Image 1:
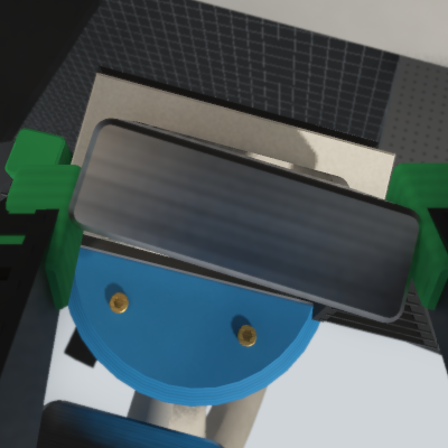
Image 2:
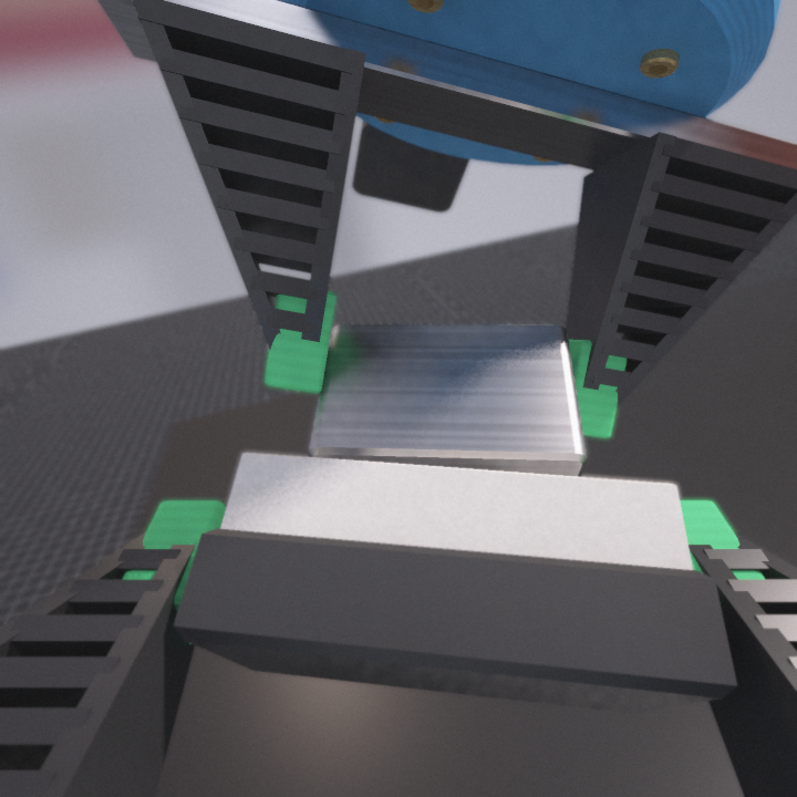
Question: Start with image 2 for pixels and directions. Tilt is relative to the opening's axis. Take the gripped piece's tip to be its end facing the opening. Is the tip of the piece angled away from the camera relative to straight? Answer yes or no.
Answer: no
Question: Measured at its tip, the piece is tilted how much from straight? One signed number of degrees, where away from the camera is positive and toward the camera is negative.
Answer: -3°
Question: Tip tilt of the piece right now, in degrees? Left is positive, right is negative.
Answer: -2°
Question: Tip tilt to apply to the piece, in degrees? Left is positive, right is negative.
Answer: +2°
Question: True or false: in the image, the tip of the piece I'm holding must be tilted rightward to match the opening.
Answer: False
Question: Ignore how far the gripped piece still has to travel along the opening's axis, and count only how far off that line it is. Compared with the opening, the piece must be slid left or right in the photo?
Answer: Right
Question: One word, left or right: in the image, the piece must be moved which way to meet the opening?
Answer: right
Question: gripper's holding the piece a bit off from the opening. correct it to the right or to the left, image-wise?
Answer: to the right
